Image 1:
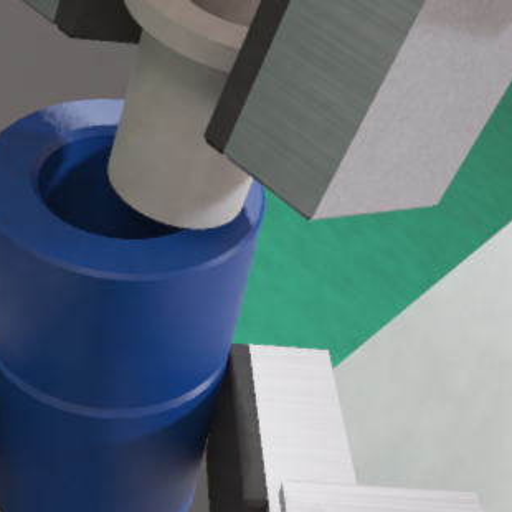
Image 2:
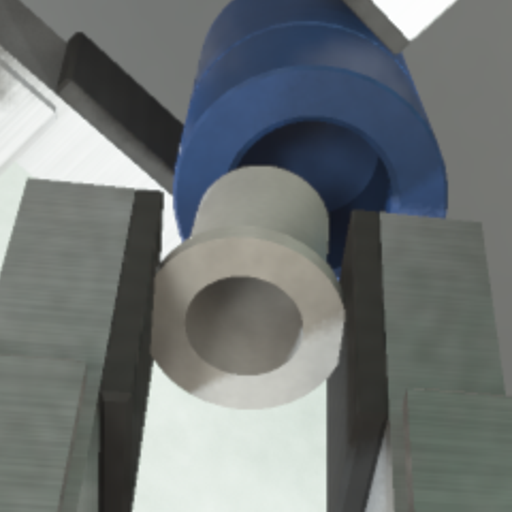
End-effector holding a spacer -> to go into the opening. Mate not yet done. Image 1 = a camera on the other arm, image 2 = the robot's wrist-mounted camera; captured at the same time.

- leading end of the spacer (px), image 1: (176, 182)
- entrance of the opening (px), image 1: (123, 178)
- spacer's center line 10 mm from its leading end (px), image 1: (206, 88)
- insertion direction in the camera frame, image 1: [-0.11, 0.65, 0.76]
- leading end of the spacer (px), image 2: (263, 225)
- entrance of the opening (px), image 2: (311, 201)
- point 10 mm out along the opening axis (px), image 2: (314, 239)
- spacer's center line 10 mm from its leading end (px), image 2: (253, 276)
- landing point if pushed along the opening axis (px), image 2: (263, 220)
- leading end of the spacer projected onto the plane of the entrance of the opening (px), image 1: (174, 195)
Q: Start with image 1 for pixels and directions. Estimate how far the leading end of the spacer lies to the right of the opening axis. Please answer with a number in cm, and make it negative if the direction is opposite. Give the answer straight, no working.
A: 0.50
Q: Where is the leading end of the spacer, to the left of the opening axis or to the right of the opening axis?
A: right
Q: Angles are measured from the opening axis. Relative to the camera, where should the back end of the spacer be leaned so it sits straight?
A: Toward the camera
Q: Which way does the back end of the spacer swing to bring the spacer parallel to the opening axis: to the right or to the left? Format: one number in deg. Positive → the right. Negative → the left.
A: -8
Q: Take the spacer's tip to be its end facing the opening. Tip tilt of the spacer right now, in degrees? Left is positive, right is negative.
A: +8°
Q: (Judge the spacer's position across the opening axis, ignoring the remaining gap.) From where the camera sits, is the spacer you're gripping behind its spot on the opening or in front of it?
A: In front
